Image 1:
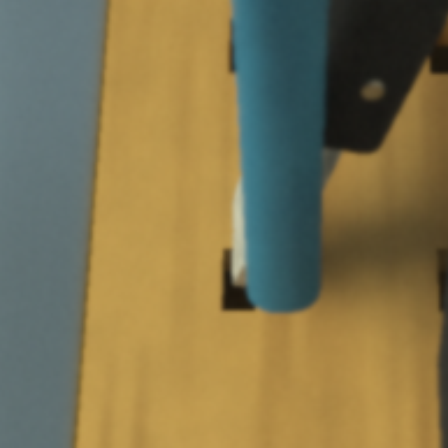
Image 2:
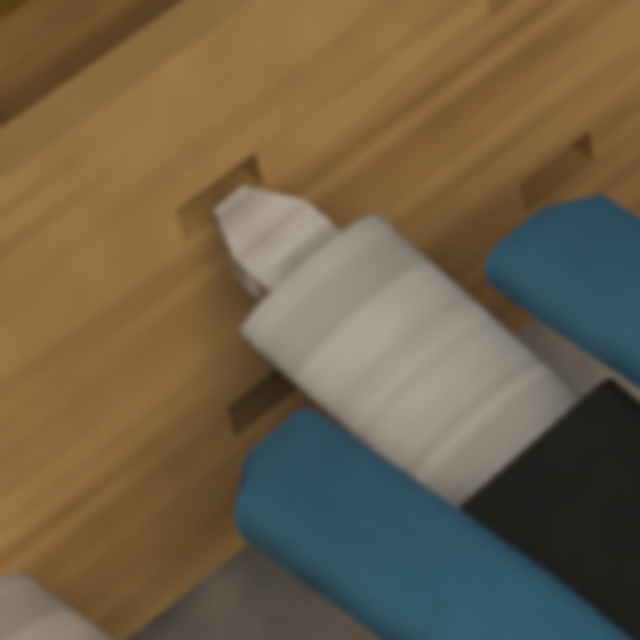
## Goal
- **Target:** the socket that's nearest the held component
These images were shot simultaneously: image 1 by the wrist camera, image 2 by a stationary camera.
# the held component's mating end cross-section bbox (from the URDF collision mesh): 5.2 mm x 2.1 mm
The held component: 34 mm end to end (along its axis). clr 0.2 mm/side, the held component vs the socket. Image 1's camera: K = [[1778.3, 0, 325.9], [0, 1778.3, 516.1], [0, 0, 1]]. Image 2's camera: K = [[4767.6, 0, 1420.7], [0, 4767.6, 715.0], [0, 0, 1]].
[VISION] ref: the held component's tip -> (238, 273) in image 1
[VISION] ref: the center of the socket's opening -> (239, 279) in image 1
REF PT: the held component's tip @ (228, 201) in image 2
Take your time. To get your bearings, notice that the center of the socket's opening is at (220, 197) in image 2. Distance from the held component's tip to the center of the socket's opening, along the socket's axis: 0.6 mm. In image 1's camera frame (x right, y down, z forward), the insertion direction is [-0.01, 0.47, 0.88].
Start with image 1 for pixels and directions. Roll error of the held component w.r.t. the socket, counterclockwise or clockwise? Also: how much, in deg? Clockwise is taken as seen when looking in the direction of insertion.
Counterclockwise, 3°
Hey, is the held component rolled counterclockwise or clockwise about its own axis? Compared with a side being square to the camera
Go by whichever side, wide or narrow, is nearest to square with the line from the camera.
Counterclockwise
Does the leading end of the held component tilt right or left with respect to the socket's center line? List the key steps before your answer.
Leading end at (238, 273)
20 mm back along its center line: (323, 91)
If it were straight, that would be at (227, 86)
The difference has a component of 96.4 px right
At about 15.7 px/mm, that's 96.4 / 15.7 = 6.1 mm
Its back end leans asin(6.1 / 20) = 18° that way, so its leading end points left
Answer: Left
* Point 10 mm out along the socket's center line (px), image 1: (234, 193)
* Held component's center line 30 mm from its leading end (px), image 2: (636, 566)
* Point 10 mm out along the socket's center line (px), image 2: (348, 285)
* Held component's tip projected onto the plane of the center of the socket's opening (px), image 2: (220, 196)
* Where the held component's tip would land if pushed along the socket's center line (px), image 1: (238, 278)
